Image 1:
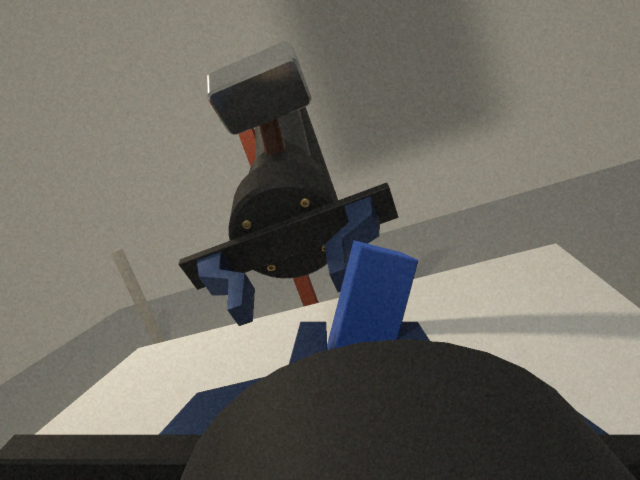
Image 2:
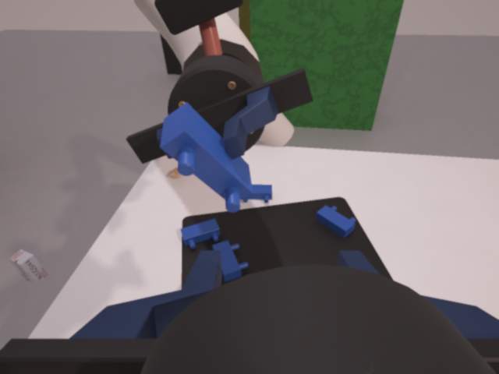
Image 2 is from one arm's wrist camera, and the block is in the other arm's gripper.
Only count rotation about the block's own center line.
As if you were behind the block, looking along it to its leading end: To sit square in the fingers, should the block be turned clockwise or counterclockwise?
Counterclockwise
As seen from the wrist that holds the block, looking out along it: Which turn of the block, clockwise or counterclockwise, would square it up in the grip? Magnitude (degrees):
Counterclockwise, 14.0°
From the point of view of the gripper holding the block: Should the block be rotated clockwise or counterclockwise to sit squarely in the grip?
Counterclockwise
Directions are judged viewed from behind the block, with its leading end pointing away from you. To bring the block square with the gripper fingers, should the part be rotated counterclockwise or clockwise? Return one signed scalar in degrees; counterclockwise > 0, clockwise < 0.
14.0
